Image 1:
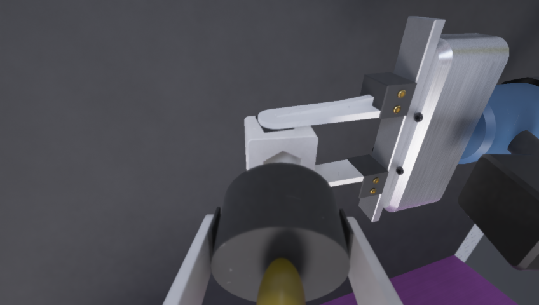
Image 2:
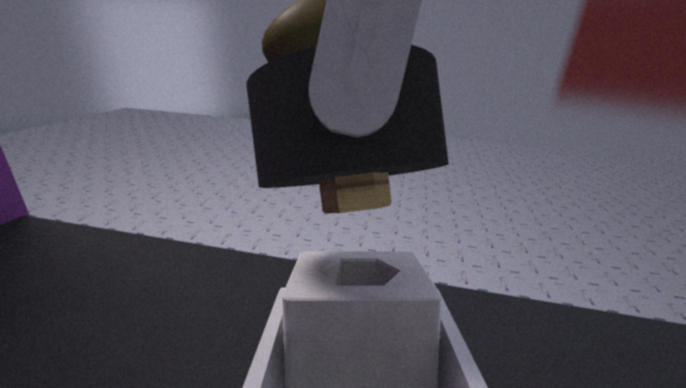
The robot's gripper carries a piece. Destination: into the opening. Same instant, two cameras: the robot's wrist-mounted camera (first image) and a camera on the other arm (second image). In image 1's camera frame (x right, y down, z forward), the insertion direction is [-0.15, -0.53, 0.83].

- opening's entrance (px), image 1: (282, 170)
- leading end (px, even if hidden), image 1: (279, 192)
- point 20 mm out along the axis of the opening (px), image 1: (291, 198)
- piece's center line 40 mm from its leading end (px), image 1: (280, 292)
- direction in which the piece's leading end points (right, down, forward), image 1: [0.01, -0.63, 0.77]
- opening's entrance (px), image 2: (359, 270)
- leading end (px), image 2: (357, 209)
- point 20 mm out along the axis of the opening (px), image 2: (359, 193)
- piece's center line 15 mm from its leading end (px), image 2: (350, 153)
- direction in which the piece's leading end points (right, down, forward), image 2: [0.12, 0.99, 0.00]
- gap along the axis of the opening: 15.1 mm
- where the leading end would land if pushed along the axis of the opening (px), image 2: (357, 264)
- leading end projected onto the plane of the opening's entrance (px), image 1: (273, 171)
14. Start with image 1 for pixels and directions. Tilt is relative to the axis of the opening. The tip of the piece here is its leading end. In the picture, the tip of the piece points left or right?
right
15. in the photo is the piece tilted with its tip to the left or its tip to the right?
right
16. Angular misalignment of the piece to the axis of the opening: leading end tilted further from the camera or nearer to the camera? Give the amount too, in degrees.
nearer, 5°
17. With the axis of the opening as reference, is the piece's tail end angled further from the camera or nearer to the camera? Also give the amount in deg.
further, 5°
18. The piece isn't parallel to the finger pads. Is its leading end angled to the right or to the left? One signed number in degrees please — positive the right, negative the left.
0
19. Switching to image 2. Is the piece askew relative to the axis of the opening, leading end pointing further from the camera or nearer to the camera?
nearer
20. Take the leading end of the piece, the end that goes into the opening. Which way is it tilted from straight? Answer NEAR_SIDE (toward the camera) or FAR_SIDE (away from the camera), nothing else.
NEAR_SIDE
